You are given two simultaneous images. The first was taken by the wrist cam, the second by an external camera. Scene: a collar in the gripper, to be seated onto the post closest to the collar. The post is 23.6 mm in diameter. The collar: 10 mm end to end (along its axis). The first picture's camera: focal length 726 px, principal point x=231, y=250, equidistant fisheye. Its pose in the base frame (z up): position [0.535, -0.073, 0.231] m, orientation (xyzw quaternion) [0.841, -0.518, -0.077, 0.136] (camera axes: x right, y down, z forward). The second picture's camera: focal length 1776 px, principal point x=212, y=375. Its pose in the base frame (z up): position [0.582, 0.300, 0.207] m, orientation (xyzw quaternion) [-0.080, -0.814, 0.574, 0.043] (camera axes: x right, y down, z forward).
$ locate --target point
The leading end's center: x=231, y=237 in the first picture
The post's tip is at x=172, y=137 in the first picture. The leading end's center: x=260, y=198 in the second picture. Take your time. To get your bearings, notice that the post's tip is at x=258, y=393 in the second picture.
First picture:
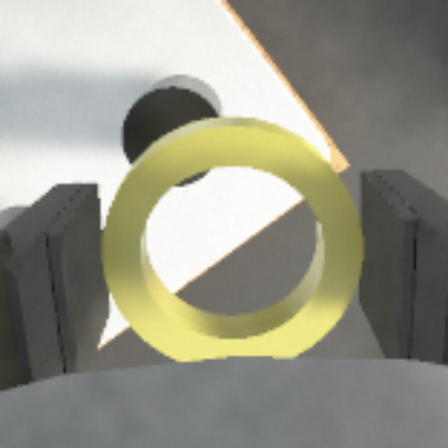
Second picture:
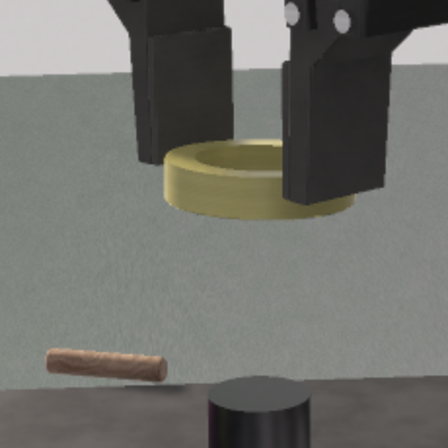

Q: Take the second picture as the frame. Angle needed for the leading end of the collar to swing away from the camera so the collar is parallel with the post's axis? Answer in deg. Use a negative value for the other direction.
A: 2
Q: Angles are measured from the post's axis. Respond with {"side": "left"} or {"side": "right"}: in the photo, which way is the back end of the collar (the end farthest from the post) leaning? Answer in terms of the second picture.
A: {"side": "right"}
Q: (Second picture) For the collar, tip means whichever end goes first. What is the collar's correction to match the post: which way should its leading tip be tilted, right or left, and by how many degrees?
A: Right, 2 degrees
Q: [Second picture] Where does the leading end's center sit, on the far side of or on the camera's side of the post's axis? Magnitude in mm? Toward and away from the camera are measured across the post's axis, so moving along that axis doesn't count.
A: 17.6 mm to the far side
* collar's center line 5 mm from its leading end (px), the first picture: x=232, y=247
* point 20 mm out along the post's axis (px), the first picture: x=165, y=153
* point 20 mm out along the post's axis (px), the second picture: x=257, y=309
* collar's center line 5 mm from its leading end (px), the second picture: x=260, y=177
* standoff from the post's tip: 41.1 mm
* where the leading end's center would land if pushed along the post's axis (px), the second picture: x=262, y=367
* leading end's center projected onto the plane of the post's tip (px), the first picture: x=229, y=186
